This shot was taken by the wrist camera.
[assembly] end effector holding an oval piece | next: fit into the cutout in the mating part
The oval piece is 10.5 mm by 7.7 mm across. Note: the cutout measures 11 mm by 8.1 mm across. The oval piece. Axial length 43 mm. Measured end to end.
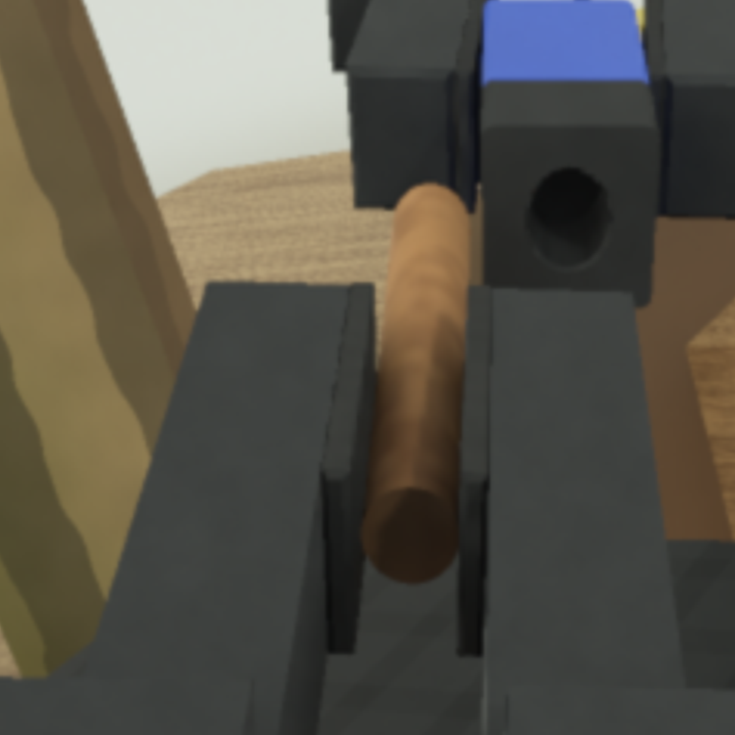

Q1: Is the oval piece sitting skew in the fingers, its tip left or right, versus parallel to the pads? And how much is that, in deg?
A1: 0°
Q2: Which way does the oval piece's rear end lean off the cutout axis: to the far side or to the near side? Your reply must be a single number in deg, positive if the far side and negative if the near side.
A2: +7
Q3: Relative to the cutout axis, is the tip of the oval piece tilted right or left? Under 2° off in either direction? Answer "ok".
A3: ok
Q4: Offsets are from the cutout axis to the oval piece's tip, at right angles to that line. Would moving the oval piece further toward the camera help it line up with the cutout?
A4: No
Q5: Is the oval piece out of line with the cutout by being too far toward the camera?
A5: Yes
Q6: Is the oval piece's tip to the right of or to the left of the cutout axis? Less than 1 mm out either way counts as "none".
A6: left
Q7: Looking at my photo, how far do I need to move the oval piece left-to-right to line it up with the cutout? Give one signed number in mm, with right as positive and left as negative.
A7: +14 mm
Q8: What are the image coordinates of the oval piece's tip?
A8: (431, 230)
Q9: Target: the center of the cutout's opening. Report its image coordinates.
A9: (568, 220)
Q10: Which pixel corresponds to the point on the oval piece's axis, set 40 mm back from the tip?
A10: (412, 509)
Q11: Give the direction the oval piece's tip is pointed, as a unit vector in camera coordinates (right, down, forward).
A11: [-0.02, -0.64, 0.76]
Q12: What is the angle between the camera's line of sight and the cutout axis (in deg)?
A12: 27°
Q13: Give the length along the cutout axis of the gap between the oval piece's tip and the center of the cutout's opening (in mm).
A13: 4 mm
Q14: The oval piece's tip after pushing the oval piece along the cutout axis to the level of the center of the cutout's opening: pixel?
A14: (432, 212)
